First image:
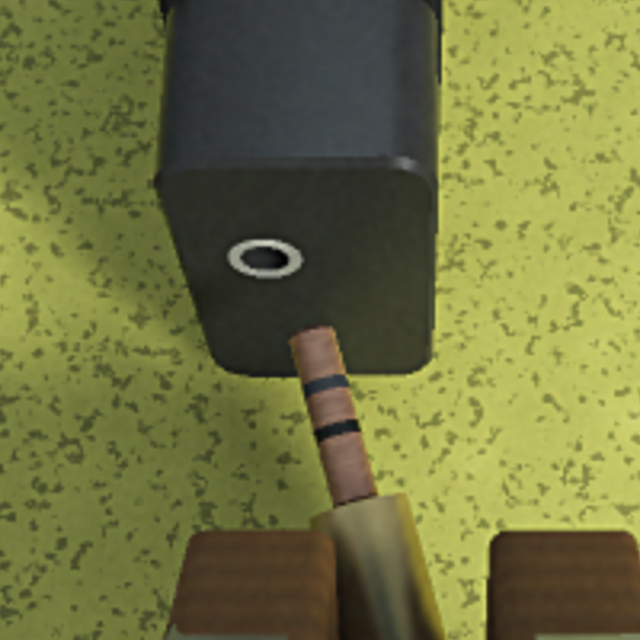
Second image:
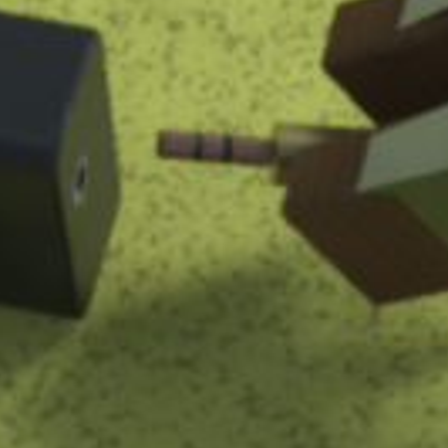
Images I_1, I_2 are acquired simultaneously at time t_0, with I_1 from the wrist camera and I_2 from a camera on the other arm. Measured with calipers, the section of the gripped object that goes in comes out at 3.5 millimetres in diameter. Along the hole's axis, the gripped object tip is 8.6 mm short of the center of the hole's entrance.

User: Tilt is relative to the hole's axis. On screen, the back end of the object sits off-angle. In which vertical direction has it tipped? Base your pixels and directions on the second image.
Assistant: Up
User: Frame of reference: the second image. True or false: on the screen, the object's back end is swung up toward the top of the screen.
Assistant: True
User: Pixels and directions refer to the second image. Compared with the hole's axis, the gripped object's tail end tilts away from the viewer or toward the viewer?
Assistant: away
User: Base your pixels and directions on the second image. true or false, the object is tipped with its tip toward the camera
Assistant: true
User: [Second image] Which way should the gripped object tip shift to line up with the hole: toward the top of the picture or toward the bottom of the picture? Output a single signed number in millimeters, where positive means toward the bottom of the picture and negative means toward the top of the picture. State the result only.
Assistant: 6
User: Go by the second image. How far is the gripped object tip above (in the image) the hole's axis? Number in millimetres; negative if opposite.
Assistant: 6
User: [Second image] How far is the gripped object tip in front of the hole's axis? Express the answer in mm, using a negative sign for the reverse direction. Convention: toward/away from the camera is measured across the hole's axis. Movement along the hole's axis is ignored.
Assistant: 1
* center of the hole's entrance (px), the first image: (265, 258)
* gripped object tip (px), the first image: (310, 329)
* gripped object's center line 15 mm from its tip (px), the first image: (361, 520)
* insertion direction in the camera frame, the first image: [0.00, -0.93, 0.37]
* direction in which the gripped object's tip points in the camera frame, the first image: [-0.26, -0.95, 0.16]
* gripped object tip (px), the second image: (157, 143)
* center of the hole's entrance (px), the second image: (81, 179)
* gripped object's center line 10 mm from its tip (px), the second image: (240, 150)
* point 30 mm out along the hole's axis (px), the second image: (326, 226)
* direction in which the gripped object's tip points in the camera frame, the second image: [-0.98, -0.04, -0.18]
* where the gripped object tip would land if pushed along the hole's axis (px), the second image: (87, 130)
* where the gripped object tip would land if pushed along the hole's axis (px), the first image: (312, 231)
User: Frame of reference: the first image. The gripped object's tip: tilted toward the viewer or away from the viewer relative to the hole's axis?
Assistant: toward
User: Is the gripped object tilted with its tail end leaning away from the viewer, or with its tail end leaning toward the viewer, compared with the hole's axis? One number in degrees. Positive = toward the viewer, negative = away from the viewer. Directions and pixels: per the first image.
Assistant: -10.9
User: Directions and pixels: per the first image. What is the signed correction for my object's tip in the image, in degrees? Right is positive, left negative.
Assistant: 16.3°
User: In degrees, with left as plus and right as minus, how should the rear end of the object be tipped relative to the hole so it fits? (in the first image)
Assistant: +16.3°
